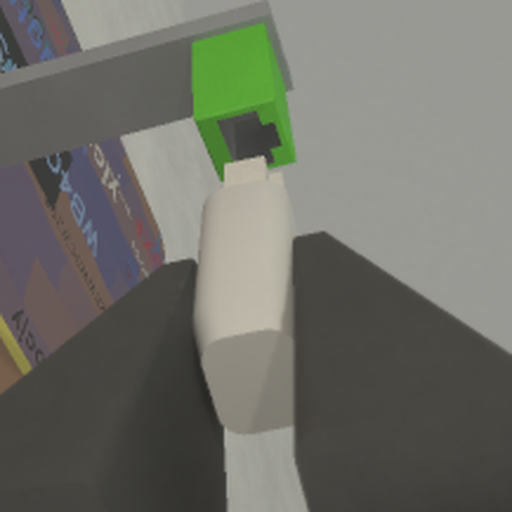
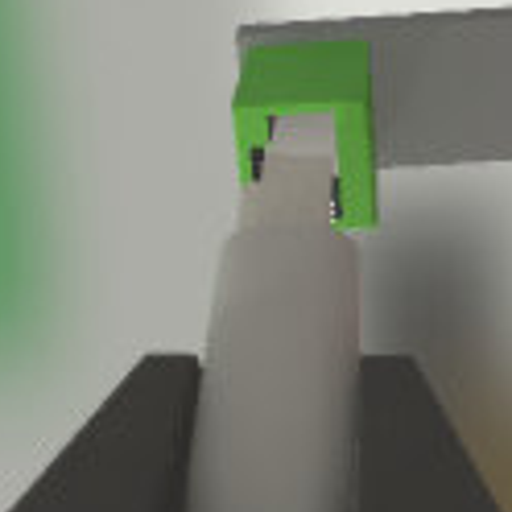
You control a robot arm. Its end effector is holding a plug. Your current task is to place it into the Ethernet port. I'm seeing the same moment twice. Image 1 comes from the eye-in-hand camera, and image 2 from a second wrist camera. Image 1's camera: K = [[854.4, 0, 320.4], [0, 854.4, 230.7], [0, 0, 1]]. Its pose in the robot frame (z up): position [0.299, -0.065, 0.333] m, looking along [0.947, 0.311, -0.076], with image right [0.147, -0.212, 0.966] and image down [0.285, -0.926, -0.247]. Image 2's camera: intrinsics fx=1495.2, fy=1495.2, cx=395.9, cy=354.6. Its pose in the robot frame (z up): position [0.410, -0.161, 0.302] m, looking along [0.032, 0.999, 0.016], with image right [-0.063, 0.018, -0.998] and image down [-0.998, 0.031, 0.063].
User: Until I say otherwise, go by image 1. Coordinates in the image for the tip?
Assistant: [252, 190]
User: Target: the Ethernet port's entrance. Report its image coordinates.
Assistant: [246, 142]
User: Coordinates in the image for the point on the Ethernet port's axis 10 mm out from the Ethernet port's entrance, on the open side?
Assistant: [250, 179]
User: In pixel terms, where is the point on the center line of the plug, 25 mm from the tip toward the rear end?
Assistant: [254, 266]
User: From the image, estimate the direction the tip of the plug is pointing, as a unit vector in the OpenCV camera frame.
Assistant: [-0.08, -0.47, 0.88]
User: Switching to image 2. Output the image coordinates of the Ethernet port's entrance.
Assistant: [305, 168]
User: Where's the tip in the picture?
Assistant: [299, 200]
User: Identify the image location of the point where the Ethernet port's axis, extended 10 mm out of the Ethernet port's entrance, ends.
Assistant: [301, 200]
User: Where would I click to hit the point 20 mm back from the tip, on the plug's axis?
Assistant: [289, 331]
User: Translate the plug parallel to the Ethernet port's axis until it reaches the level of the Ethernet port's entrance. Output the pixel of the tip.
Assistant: [304, 162]
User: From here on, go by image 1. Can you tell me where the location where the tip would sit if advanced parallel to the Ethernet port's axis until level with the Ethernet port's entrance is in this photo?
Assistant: [248, 145]
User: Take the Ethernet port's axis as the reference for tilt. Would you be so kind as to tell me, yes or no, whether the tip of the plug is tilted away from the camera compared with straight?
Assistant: Yes
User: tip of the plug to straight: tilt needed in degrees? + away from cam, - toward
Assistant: -15.9°
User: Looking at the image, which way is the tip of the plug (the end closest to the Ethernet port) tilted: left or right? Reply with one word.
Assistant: right
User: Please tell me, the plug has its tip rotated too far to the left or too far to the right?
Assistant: Too far to the right.
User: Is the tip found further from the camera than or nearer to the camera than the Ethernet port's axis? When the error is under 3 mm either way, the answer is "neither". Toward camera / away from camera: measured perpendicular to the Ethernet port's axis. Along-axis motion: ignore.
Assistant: neither
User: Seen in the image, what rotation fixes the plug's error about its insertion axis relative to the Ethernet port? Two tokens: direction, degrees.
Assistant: anticlockwise 4.3
